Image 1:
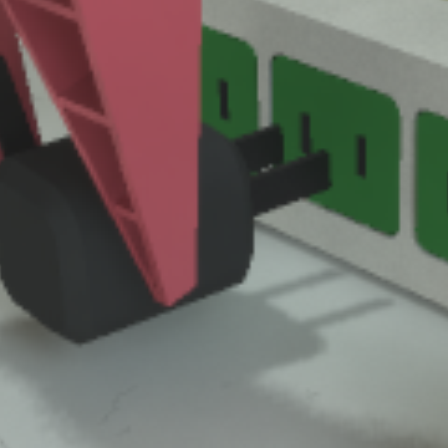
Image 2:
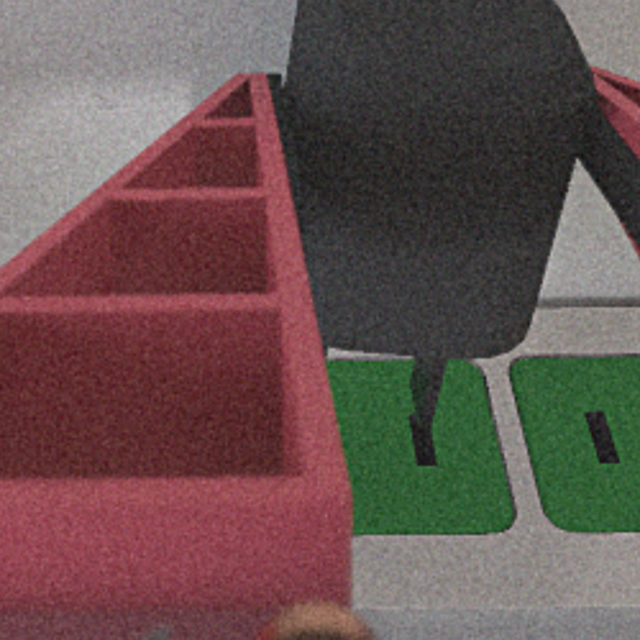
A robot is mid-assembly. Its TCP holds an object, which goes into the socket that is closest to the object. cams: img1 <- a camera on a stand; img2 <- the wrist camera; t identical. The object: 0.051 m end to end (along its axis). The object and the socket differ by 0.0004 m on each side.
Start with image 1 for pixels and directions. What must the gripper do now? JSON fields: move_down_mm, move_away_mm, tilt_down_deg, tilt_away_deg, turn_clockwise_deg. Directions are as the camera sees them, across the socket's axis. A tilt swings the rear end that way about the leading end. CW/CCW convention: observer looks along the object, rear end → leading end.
{"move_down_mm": 0.0, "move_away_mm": 0.9, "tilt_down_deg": 0, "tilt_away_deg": -8, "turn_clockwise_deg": 0}

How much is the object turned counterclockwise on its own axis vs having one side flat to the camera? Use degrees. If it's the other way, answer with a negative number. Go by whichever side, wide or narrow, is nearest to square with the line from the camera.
-30

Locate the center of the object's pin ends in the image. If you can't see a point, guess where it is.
(305, 155)

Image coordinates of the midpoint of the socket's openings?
(333, 144)

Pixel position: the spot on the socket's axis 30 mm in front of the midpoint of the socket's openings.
(188, 198)

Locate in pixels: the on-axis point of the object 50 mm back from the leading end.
(31, 254)

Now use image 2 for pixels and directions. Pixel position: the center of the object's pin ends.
(362, 403)

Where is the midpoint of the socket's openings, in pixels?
(366, 439)

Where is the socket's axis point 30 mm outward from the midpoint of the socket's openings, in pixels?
(377, 242)

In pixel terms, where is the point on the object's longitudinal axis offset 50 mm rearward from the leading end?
(444, 13)

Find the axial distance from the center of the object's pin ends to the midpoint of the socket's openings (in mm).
6.6 mm

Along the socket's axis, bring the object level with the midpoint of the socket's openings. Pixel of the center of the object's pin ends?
(360, 443)

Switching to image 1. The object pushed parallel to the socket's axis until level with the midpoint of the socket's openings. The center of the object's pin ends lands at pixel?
(336, 143)

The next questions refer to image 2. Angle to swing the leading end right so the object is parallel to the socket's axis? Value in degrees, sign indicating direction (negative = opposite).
6

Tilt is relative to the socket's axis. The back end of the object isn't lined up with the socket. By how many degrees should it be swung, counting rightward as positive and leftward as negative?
-6°
